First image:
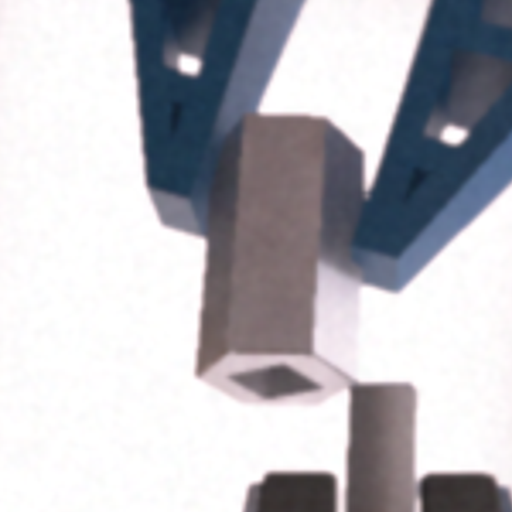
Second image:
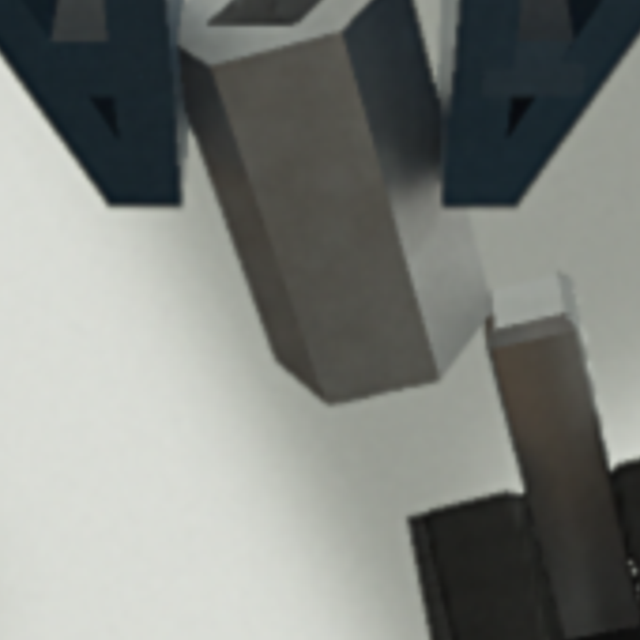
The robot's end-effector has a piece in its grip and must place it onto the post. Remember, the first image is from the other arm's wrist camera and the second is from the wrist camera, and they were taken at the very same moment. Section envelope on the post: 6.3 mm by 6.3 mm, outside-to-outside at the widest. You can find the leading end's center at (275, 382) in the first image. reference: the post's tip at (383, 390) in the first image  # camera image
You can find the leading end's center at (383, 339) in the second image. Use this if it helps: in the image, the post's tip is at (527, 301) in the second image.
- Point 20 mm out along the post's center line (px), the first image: (389, 198)
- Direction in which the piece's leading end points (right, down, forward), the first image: [-0.05, 0.92, -0.38]
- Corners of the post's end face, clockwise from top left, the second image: (486, 289), (562, 271), (569, 314), (490, 332)
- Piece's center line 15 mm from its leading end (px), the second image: (323, 142)
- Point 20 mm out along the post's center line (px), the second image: (461, 21)
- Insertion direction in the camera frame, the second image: [0.28, 0.68, 0.68]
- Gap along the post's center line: 0.000 m
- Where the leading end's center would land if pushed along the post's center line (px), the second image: (383, 341)
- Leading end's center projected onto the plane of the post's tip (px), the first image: (275, 383)
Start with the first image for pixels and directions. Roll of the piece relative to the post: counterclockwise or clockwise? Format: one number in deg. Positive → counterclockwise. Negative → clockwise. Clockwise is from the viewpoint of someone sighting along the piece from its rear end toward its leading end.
-30.2
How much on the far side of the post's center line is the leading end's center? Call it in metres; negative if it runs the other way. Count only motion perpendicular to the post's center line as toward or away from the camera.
0.000
